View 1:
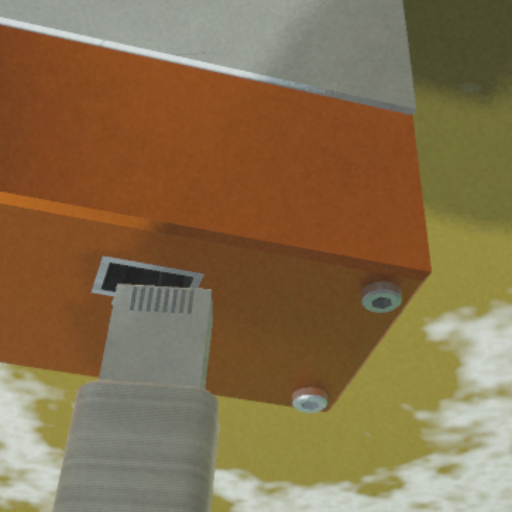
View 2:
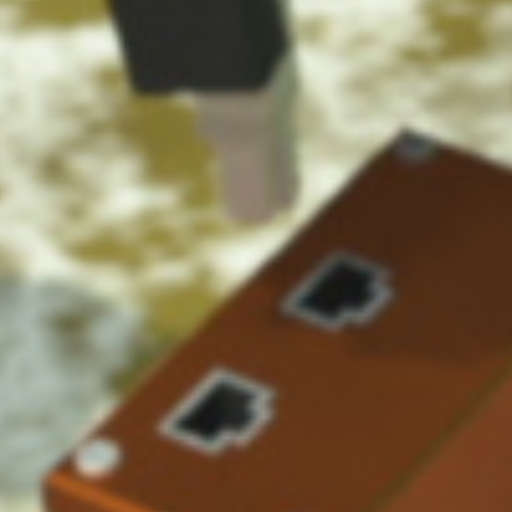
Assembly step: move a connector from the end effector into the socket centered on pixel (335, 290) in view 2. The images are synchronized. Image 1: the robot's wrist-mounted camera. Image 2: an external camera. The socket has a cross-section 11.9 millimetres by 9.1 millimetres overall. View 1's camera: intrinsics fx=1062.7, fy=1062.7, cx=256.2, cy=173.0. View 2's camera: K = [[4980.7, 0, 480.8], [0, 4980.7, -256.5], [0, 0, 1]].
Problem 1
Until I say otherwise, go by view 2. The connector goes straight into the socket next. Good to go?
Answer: Not yet. Swing the connector's rear end 3° right and 3° farther from the camera, pivoting on its tip. Twist it 16° clockwise, as seen from its rear end. Move the connector 10.1 mm right and 7.6 mm closer to the camera. Then slide it straight in.

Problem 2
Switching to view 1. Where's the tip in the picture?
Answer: x=165, y=301

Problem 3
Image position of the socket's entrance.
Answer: x=147, y=283

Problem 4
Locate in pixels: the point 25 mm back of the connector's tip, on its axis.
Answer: x=137, y=488

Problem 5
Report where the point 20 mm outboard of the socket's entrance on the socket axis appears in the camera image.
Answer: x=135, y=412

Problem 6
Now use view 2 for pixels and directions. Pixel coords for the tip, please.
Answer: x=259, y=197

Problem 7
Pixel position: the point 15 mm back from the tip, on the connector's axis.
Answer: x=249, y=113

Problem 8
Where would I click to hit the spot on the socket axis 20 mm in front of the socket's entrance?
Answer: x=332, y=175

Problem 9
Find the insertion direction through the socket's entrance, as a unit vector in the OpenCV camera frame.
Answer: [0.01, 0.84, 0.54]

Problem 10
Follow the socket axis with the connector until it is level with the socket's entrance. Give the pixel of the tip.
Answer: x=261, y=259

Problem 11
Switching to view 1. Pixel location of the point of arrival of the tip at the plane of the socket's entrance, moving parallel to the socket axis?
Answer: x=171, y=231

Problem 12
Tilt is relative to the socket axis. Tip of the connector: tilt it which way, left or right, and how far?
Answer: 4° to the left

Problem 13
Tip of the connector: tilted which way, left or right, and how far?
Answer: 4° to the right
